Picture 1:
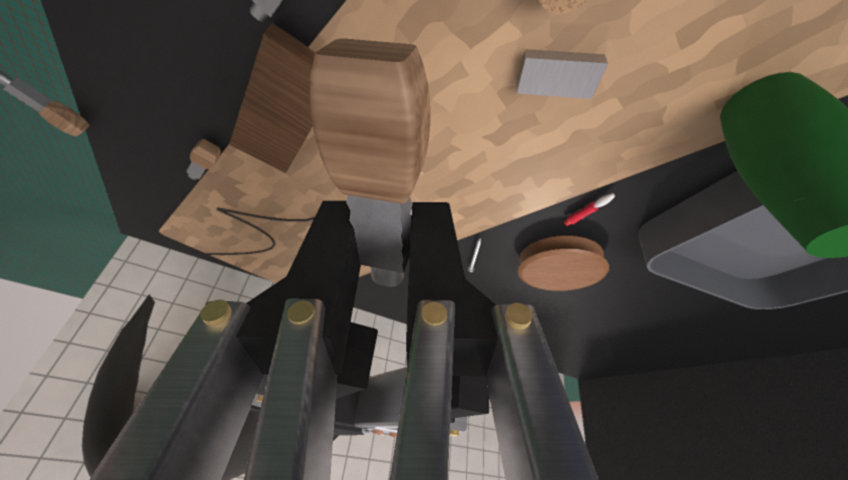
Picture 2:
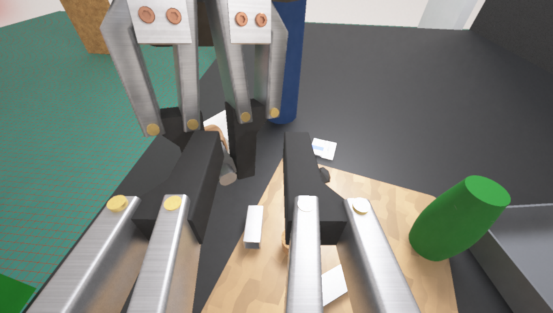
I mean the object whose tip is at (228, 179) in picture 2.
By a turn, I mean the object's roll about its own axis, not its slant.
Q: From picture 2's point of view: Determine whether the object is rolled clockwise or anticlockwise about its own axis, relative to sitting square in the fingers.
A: Anticlockwise

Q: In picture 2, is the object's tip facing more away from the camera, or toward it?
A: Toward

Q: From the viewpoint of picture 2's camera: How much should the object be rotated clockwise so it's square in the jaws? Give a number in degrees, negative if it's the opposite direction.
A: 13

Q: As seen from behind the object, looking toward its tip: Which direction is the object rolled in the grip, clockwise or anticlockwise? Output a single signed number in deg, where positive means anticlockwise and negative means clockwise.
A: -13
